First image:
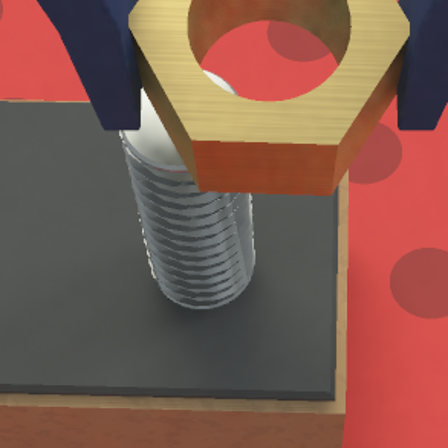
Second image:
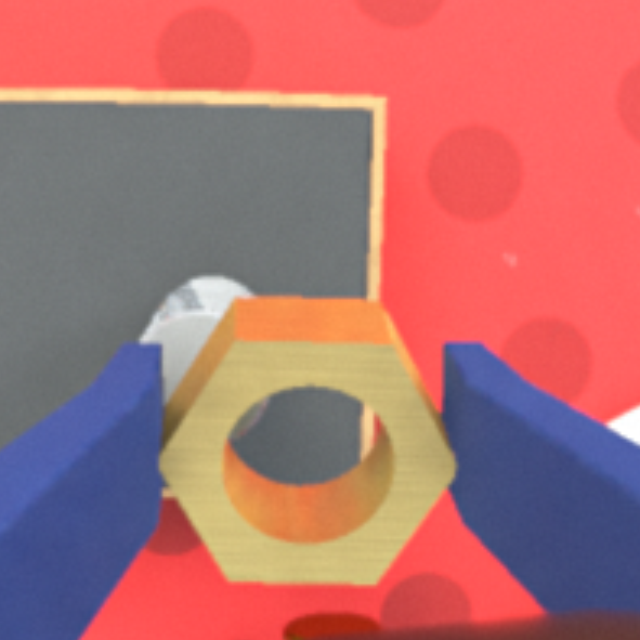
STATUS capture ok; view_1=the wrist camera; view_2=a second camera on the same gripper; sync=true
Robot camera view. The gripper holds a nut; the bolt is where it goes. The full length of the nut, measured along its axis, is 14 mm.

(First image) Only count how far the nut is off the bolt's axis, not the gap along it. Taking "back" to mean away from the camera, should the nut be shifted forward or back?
back

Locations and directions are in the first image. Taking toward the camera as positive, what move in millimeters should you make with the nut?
-3.3 mm

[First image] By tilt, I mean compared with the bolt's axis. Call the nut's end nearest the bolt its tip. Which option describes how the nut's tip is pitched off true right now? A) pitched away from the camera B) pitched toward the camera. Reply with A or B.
A

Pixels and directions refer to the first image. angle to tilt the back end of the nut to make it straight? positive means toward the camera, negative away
-12°
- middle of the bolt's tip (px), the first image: x=181, y=115
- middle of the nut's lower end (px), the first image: x=269, y=88
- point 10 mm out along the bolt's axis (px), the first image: x=173, y=59
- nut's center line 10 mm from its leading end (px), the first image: x=269, y=42
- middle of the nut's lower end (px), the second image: x=302, y=413
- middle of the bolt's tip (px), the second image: x=201, y=380
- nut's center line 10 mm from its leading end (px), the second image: x=306, y=451
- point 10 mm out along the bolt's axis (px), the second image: x=197, y=395
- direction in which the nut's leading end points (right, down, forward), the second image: [0.00, -0.42, 0.91]
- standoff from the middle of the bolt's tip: 7.7 mm
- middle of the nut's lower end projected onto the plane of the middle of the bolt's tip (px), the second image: x=300, y=400
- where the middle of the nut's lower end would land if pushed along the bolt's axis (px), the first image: x=270, y=130
